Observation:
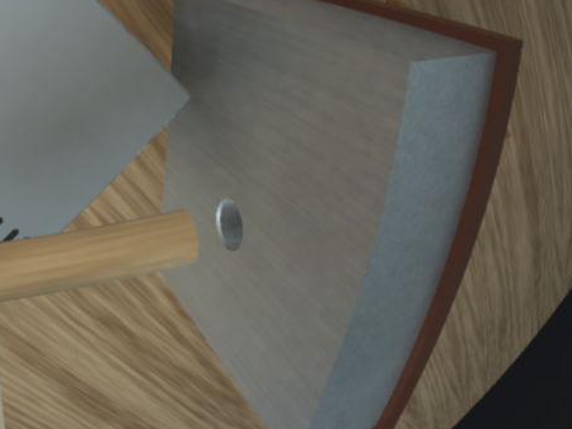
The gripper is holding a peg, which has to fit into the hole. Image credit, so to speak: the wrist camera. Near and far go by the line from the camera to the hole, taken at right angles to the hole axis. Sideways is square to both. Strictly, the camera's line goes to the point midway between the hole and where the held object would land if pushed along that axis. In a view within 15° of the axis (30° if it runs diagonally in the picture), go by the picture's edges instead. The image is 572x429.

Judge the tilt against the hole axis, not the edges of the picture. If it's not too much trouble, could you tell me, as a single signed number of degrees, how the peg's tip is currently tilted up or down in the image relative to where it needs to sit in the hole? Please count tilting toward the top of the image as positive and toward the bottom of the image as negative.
+2°

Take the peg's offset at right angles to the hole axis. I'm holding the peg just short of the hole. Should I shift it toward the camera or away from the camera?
I should shift it away from the camera.
